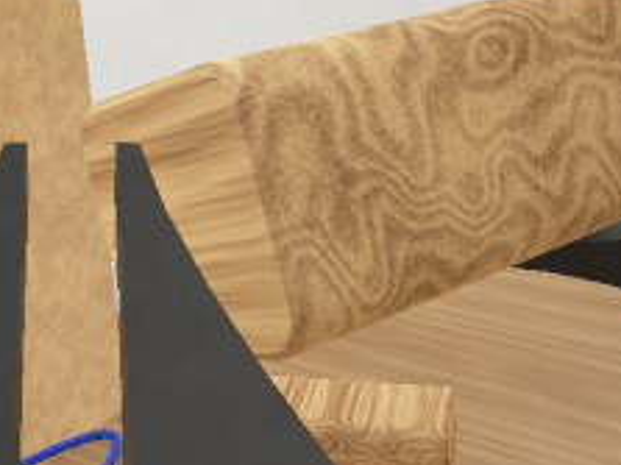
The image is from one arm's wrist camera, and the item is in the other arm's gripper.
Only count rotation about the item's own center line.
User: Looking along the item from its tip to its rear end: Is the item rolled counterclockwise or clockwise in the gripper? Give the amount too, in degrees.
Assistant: 20° counterclockwise
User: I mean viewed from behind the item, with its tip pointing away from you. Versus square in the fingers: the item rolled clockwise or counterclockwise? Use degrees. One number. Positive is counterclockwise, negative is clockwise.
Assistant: -20
